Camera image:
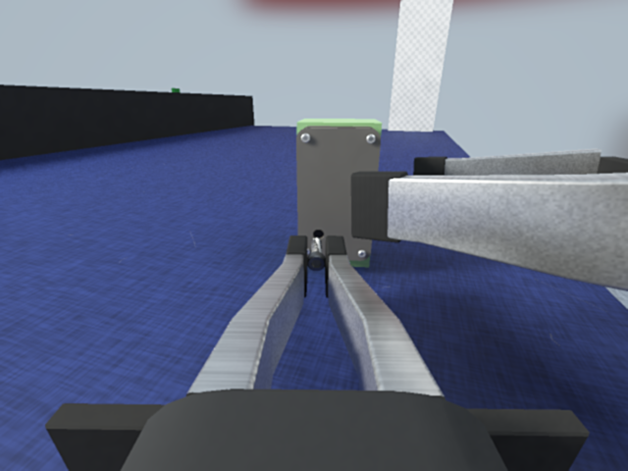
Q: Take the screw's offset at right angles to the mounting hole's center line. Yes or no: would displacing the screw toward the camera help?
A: No

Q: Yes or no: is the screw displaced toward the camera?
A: Yes

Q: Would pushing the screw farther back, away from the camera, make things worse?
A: No

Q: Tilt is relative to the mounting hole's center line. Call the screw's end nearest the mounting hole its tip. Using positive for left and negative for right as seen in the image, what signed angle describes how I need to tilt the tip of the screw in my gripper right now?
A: -4°
